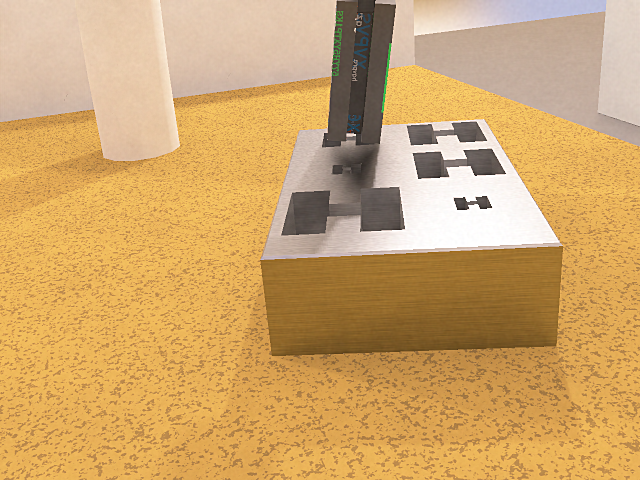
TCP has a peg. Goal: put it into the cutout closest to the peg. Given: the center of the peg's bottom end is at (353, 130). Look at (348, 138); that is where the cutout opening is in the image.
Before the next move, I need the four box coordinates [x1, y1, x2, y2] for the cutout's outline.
[322, 130, 374, 147]

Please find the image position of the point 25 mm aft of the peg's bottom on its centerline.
(356, 97)

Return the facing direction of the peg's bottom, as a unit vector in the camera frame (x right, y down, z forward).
[-0.06, 0.82, 0.56]

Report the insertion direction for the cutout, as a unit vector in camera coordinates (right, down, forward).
[0.08, 0.91, 0.40]

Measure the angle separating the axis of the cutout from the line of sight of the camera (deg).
74

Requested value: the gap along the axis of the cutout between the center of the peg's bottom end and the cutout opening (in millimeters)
5.9

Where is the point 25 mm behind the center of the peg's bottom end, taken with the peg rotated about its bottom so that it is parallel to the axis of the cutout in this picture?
(351, 94)

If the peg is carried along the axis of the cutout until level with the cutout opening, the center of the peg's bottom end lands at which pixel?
(353, 138)

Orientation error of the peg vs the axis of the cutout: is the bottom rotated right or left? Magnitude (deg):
8° left

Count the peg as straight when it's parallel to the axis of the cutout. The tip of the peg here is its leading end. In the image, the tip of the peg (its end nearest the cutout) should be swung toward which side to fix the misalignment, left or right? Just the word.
right

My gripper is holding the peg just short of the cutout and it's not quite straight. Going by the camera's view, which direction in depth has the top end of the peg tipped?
Toward the camera

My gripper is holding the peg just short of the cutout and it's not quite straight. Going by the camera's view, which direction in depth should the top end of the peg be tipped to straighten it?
Away from the camera

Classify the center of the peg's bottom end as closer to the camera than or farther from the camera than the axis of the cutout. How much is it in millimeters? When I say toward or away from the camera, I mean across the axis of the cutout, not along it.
Hard to tell from this view: probably between 3.0 mm closer and 8.0 mm farther. A closer look or another angle would help.

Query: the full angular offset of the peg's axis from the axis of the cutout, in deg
13
